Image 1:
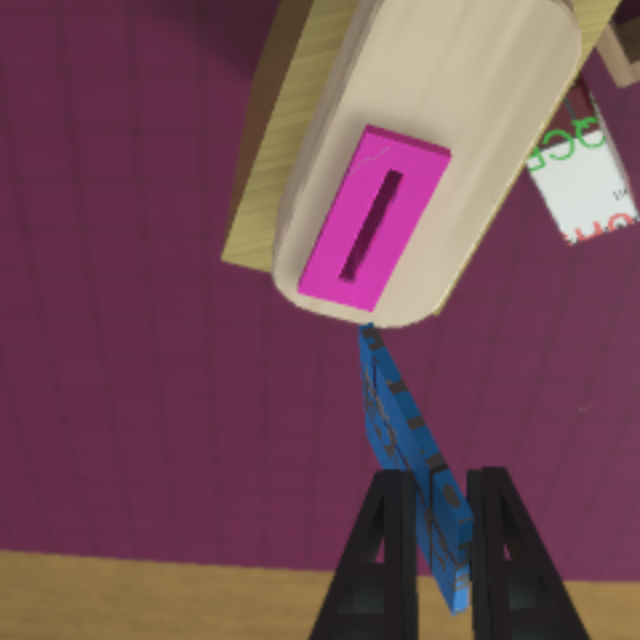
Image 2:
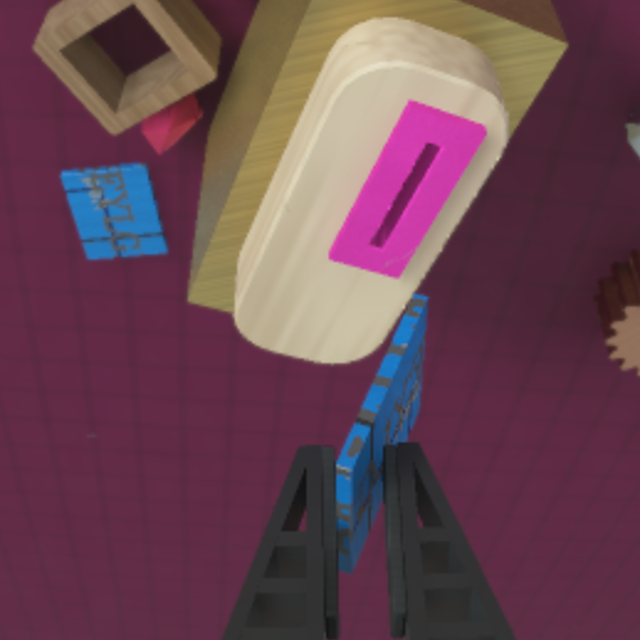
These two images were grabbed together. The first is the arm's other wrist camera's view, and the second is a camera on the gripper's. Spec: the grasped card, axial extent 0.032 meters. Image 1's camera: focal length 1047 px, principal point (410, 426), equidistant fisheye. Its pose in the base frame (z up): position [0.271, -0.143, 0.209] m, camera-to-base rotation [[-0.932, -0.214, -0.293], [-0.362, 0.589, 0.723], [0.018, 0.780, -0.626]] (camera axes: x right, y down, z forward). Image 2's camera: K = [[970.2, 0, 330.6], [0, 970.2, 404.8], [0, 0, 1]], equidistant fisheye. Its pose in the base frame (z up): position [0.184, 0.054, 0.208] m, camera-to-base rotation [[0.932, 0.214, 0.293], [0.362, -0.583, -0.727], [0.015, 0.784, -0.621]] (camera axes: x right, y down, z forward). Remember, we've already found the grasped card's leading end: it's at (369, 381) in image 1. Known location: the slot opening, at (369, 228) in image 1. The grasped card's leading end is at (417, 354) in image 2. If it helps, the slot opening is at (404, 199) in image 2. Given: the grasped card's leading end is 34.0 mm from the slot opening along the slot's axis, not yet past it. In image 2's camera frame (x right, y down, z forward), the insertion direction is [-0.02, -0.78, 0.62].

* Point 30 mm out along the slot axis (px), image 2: (417, 327)
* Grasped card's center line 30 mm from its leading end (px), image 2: (348, 512)
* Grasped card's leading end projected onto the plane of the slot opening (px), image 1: (371, 221)
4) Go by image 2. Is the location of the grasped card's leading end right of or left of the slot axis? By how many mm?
0 mm
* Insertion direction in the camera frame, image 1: [-0.02, -0.78, 0.63]
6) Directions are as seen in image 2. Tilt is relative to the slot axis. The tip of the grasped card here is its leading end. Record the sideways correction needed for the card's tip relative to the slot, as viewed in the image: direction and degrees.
Left, 21°
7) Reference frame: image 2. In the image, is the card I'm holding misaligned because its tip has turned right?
Yes
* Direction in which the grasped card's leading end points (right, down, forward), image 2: [0.35, -0.71, 0.61]
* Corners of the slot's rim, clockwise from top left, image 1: (388, 170), (403, 174), (352, 282), (338, 278)
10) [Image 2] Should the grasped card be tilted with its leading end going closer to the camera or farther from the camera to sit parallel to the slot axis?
Closer
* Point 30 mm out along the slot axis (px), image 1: (367, 366)
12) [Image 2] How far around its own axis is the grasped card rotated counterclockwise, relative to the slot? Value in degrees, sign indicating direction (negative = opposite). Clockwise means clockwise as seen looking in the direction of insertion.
23
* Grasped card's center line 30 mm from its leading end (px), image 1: (456, 557)
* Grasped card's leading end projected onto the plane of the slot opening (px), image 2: (402, 206)
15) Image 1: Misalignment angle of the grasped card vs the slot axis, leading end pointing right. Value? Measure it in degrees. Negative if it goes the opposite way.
-21
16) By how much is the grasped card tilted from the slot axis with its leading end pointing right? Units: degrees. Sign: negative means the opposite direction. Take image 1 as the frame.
-21
